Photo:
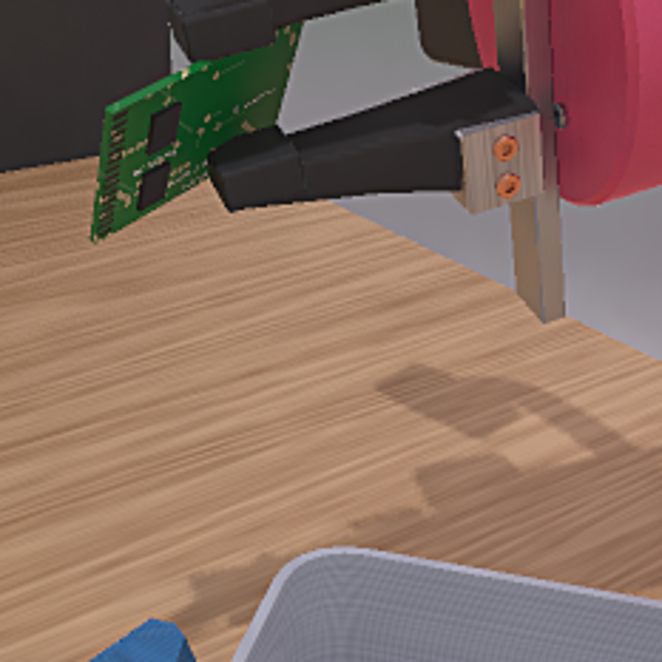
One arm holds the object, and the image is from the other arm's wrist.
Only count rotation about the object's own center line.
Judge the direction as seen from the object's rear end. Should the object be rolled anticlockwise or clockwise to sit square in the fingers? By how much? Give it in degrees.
clockwise, 28.5 degrees
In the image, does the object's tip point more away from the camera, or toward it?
toward
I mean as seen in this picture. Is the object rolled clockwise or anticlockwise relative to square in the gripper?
clockwise
